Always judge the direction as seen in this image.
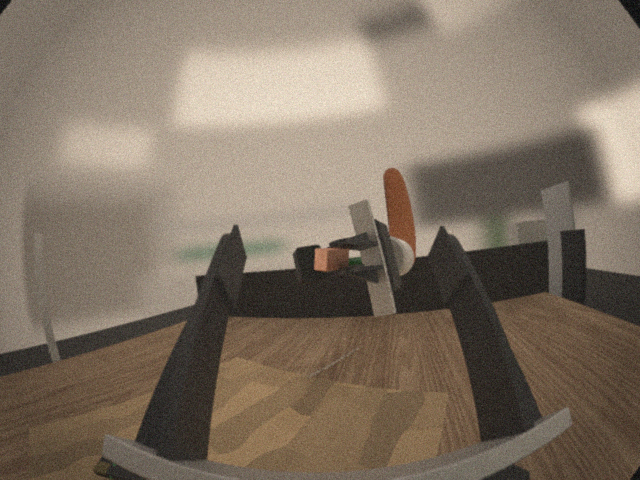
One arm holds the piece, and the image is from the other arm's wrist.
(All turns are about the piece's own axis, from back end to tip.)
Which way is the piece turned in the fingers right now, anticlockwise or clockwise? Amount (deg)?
20° clockwise

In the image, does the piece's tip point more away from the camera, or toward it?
toward

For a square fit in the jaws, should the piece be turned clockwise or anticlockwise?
anticlockwise
